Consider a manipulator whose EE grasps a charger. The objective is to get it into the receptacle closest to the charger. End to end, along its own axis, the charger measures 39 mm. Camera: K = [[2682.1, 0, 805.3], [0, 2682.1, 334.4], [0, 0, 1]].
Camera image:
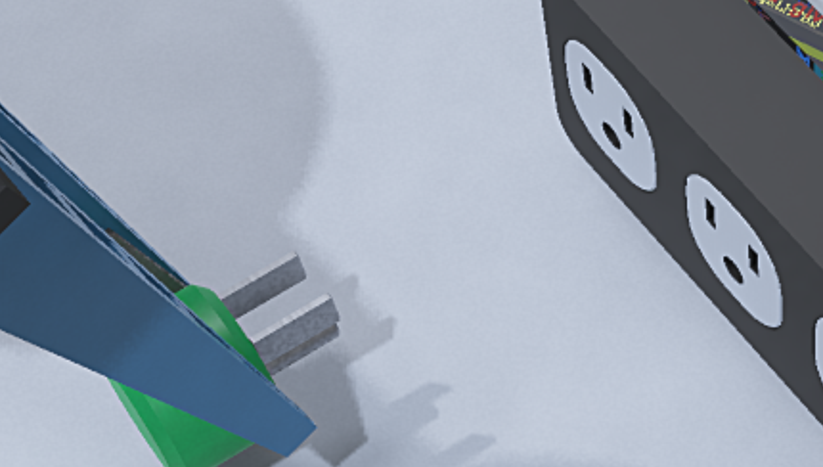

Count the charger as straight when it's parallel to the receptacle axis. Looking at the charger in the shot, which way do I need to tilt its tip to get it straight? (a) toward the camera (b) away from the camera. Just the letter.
b
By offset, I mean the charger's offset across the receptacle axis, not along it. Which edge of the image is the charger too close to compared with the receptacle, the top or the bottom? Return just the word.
bottom
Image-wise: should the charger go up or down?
Up
